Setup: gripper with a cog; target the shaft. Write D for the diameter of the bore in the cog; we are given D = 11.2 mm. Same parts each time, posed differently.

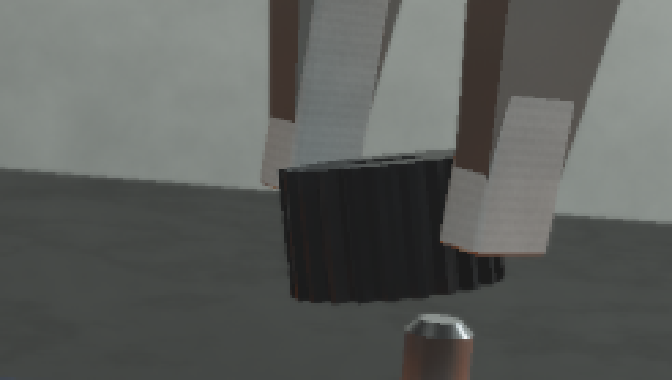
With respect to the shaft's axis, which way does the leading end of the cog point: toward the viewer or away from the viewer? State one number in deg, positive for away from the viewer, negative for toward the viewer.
-2.0
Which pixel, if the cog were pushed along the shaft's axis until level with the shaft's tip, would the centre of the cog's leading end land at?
(394, 321)

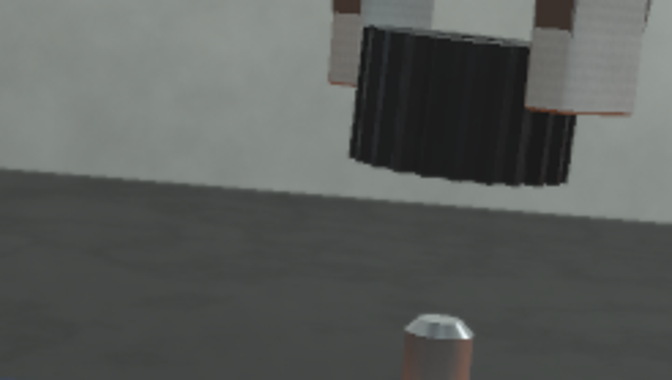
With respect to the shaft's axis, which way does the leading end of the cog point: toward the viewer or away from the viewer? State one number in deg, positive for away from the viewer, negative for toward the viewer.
1.6
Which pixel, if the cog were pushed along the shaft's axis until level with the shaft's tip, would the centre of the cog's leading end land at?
(441, 327)

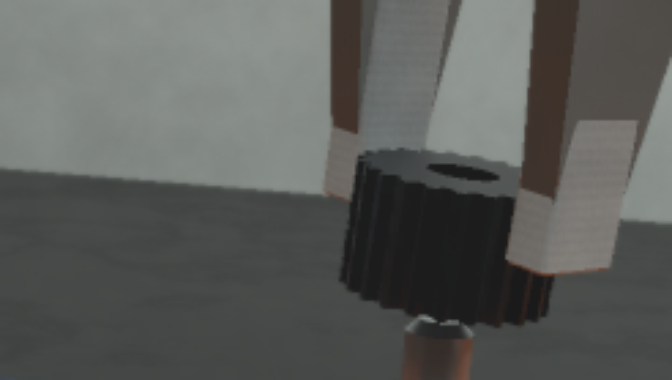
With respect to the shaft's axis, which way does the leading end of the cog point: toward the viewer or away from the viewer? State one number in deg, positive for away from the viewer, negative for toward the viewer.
4.9
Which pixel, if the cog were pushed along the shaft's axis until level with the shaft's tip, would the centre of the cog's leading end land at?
(440, 318)

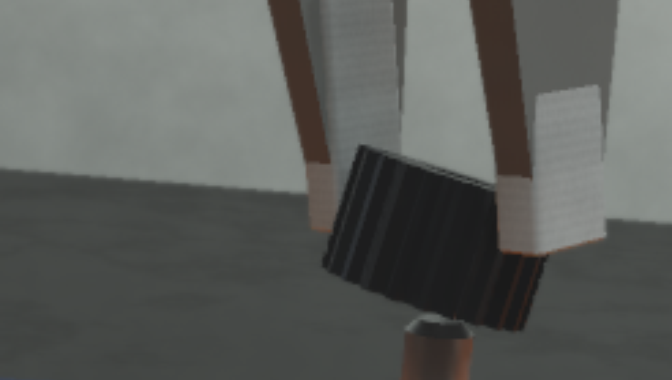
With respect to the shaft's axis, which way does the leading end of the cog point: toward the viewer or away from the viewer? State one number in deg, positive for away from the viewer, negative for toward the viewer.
-3.4
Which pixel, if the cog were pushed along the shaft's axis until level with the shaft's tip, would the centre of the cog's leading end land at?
(419, 320)

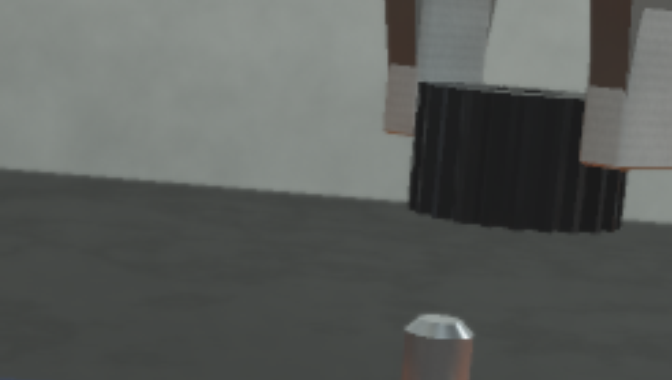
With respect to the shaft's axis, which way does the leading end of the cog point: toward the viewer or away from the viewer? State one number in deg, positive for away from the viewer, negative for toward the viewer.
0.0
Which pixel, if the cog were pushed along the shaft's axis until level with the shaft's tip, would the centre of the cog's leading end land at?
(502, 323)

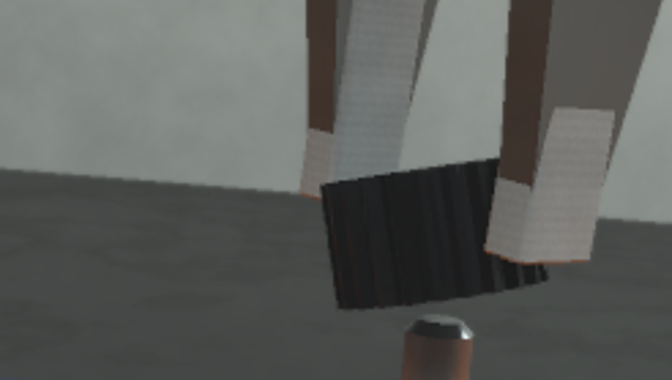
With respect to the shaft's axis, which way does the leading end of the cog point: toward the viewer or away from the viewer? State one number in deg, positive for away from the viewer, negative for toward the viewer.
-6.1
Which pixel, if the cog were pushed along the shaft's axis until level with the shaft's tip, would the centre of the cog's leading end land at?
(439, 321)
